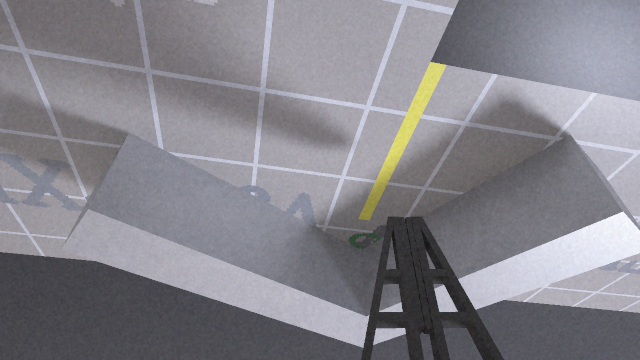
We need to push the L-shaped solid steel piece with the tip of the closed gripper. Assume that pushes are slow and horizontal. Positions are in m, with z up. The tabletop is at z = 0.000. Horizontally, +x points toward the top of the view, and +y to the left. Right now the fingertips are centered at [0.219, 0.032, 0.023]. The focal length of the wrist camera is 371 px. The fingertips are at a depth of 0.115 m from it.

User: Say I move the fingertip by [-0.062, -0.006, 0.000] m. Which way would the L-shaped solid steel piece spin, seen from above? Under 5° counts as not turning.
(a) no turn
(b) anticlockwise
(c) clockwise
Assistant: c

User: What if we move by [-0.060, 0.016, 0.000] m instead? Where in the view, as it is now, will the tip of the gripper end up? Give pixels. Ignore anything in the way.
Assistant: [342, 302]

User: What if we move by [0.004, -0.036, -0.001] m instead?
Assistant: [526, 209]

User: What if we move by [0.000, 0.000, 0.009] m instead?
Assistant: [408, 245]
